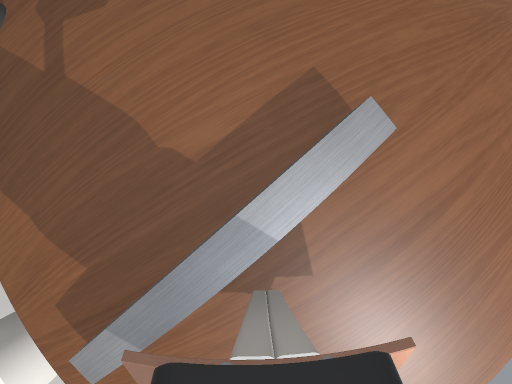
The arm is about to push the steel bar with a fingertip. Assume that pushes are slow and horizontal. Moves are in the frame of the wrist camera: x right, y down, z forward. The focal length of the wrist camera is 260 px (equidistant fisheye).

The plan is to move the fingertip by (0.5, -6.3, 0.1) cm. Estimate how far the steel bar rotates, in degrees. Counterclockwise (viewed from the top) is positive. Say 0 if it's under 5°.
14

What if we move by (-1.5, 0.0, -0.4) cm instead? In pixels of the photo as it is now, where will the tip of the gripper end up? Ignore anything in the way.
(236, 298)

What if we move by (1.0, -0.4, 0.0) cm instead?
(285, 287)
